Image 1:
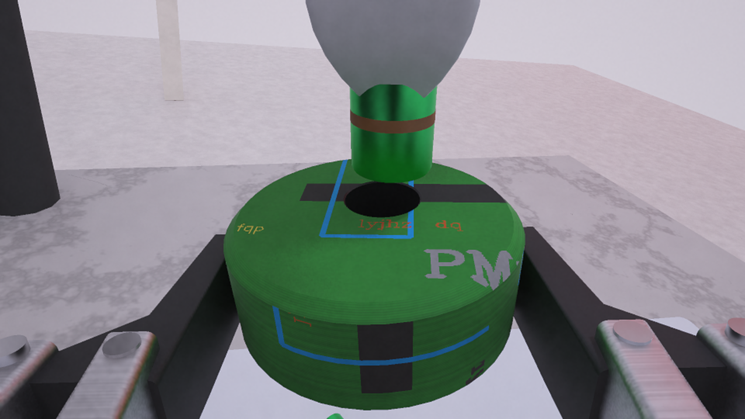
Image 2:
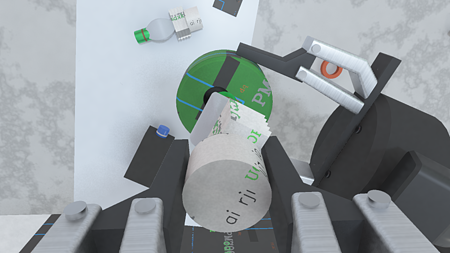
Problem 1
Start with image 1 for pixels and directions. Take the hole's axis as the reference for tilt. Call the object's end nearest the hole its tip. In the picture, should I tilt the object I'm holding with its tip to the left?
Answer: No

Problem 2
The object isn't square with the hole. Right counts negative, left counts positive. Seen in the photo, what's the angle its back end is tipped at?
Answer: -2°

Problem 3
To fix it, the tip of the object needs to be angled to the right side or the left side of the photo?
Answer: It needs to be angled to the right side.

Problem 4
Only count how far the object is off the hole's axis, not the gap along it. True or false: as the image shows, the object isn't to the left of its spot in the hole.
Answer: True

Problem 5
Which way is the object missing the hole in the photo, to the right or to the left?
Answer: It's missing it to the right.

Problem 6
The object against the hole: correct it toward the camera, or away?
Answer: away

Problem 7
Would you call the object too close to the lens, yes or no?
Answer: Yes

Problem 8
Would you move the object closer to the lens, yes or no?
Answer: No
